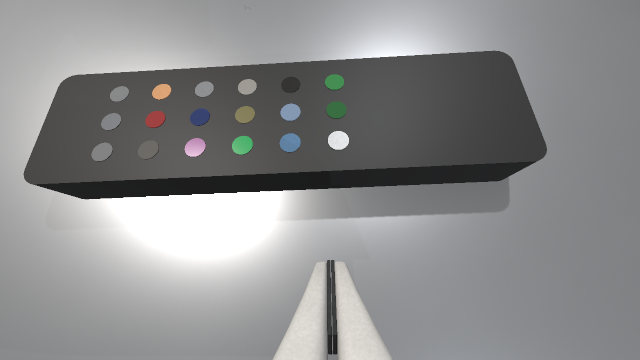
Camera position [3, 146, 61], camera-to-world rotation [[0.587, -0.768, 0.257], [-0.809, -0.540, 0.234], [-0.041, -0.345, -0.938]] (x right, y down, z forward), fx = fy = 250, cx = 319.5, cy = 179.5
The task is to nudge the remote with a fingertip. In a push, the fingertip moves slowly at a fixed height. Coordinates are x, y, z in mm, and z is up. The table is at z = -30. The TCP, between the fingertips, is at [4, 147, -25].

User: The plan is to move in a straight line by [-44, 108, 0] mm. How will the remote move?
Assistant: It slides along with almost no turn.
